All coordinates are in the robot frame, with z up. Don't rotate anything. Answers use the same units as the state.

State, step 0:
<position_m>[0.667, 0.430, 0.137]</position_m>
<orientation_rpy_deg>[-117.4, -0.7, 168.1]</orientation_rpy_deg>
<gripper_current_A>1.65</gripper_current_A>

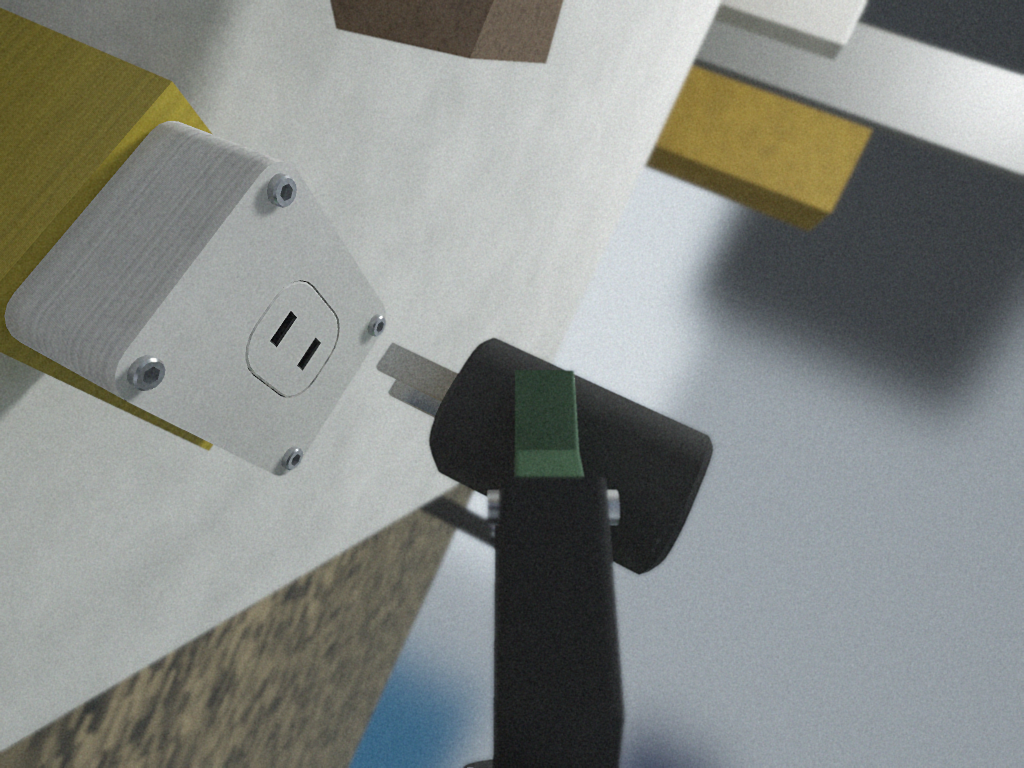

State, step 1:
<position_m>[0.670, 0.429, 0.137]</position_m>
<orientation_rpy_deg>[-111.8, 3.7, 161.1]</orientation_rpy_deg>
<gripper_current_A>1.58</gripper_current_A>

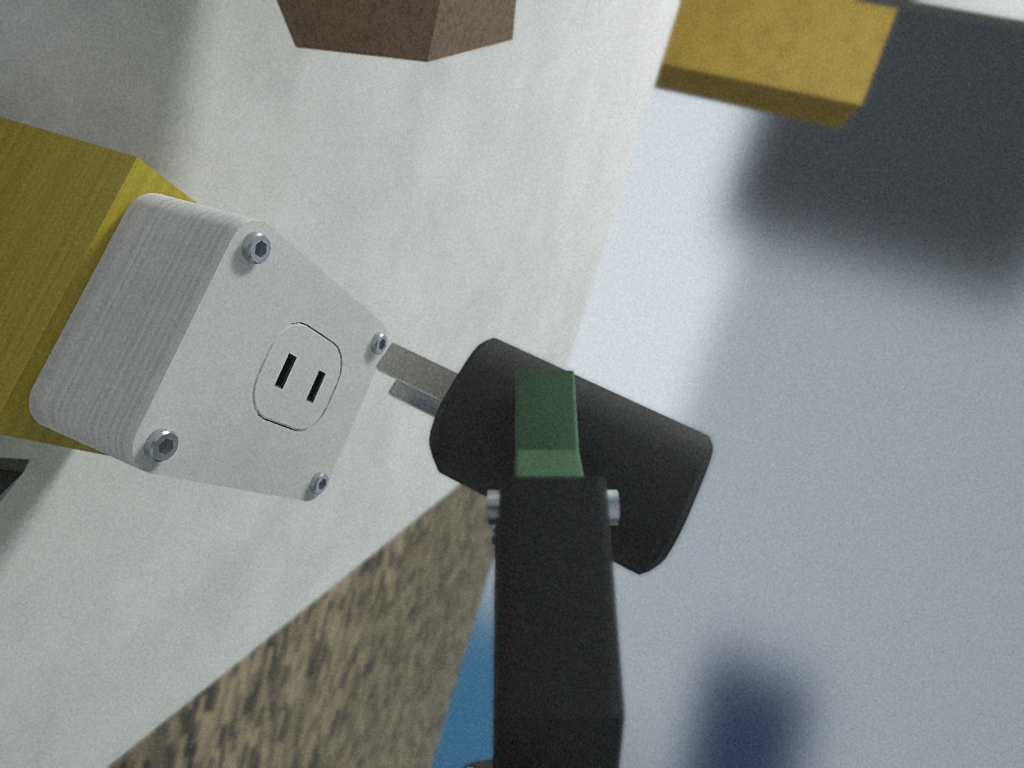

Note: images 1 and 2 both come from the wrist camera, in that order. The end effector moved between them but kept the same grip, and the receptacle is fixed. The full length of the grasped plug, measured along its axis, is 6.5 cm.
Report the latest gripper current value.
1.58 A
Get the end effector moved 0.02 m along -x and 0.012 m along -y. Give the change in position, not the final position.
[-0.020, -0.012, 0.000]
